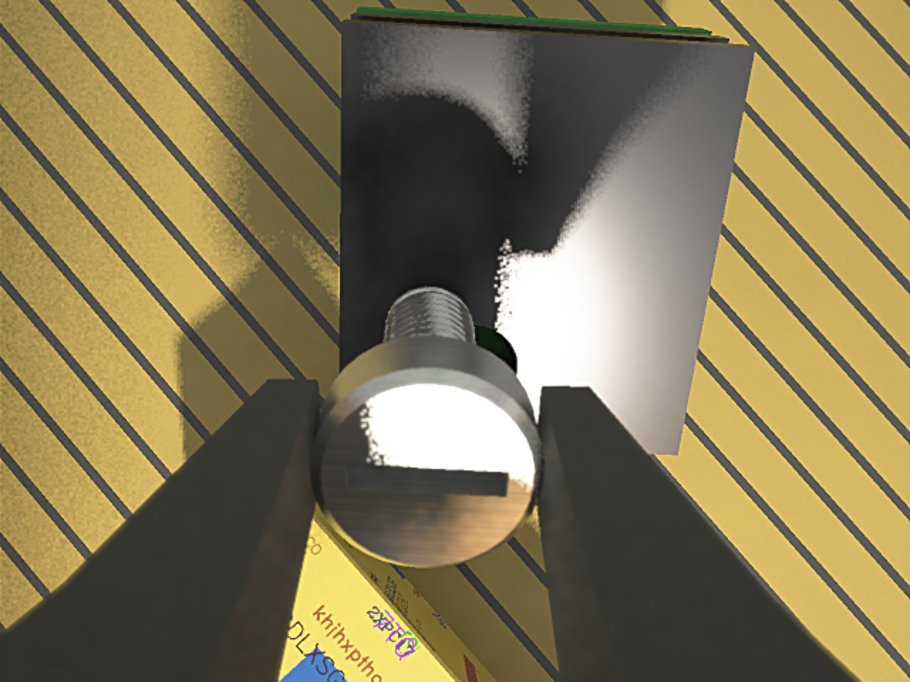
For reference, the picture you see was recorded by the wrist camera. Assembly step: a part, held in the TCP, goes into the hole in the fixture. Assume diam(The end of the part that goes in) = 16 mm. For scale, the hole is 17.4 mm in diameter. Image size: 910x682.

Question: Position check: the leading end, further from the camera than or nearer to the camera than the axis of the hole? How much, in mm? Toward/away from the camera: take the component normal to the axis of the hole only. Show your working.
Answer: Leading end at (429, 326), hole at (472, 367)
Gap along the axis ≈ 4.5 mm
Pushed straight in, it lands at (429, 316)
Its miss has a component of 51.4 px nearer to the camera
Scale that way ≈ 4.9 px/mm
Offset = 51.4 / 4.9 = 10.5 mm
=> nearer, 10.5 mm
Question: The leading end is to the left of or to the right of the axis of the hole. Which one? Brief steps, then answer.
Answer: Leading end at (429, 326), hole at (472, 367)
Gap along the axis ≈ 4.5 mm
Pushed straight in, it lands at (429, 316)
Its miss has a component of 42.2 px to the left
Scale that way ≈ 5.38 px/mm
Offset = 42.2 / 5.38 = 7.8 mm
=> left
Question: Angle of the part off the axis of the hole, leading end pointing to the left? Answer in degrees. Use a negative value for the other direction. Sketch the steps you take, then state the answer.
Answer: Leading end at (429, 326)
30 mm back along its center line: (428, 406)
If it were straight, that would be at (425, 406)
The difference has a component of 3.0 px to the right
At about 6.77 px/mm, that's 3.0 / 6.77 = 0.4 mm
Its tail end leans asin(0.4 / 30) = 1° that way, so its leading end points to the left
=> +1
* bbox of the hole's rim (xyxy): [426, 325, 518, 408]
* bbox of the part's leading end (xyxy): [389, 288, 469, 362]
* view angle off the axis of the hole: 26 deg
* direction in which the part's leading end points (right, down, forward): [-0.02, -0.41, 0.91]
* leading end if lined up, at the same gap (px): (473, 378)
